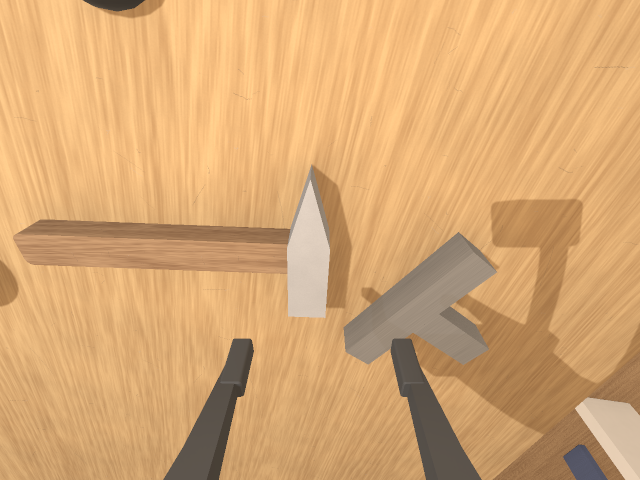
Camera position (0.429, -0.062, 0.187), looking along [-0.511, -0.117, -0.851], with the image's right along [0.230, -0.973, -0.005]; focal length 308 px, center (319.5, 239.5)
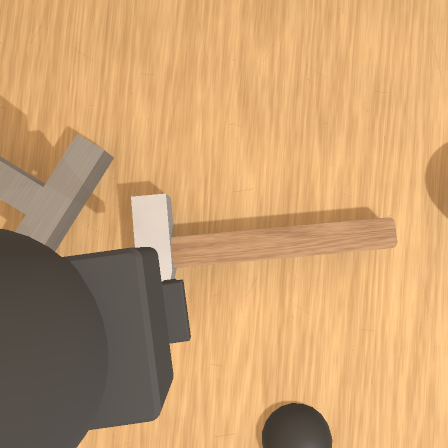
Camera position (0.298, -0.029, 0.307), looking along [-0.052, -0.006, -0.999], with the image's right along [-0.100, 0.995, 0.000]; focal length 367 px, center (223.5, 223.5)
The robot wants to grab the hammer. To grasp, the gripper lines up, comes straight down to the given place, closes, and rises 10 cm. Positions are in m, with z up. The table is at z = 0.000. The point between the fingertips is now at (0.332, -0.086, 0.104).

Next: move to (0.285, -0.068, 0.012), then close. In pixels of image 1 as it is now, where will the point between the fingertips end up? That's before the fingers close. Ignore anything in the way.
(283, 279)

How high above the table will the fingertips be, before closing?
0.012 m

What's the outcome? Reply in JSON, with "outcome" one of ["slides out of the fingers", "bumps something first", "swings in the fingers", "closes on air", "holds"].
{"outcome": "bumps something first"}
